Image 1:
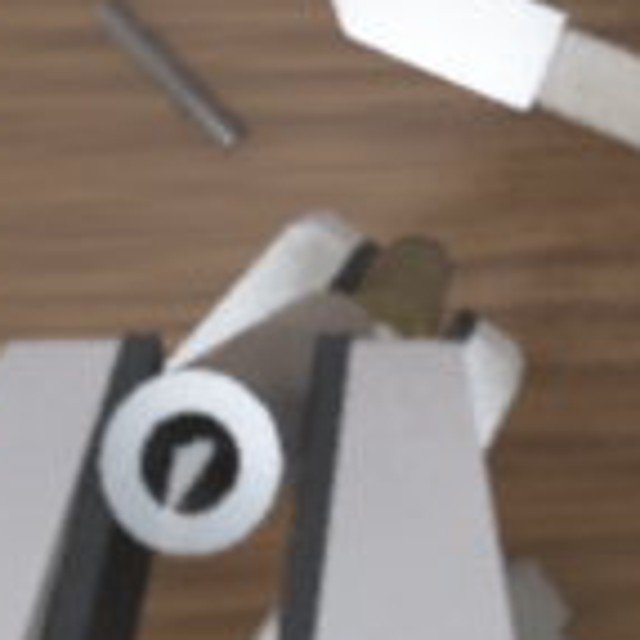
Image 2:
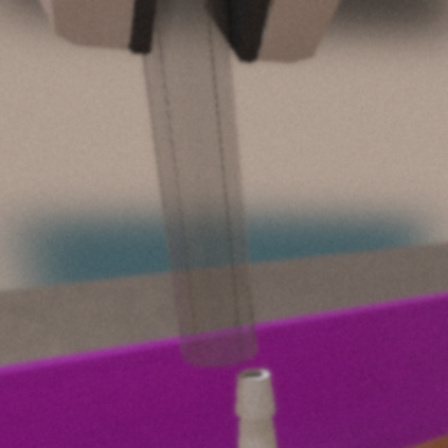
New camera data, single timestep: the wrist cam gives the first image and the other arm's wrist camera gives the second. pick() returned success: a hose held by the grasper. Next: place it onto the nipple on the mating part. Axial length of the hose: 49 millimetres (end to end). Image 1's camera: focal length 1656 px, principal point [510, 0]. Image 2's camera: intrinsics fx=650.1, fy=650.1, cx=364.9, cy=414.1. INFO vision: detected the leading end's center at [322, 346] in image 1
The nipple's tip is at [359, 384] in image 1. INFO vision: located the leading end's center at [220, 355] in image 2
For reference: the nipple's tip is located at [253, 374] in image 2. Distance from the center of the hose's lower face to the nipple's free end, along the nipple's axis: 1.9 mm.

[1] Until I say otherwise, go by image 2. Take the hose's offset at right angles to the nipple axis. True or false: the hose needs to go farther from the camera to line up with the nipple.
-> False
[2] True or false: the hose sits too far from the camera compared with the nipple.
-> True
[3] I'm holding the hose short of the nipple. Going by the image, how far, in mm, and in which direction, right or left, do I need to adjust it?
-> 3.7 mm, right
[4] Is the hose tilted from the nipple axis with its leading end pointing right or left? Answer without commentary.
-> Right
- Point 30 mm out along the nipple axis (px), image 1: [320, 463]
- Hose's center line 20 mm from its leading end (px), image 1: [282, 381]
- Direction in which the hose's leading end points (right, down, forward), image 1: [0.02, 0.09, 1.00]
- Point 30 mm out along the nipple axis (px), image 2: [238, 88]
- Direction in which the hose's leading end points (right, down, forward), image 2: [0.02, 0.92, 0.40]
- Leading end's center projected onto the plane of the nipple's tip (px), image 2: [221, 370]
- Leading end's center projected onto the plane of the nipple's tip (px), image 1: [325, 343]
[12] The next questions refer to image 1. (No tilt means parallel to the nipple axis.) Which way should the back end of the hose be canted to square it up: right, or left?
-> It should be canted right.
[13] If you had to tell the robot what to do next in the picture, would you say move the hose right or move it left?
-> I'd say move it right.
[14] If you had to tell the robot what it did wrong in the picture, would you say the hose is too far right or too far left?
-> I'd say it's too far left.
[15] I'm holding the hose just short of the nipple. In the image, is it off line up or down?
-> up
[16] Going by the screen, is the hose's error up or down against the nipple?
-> The error is up on the screen.
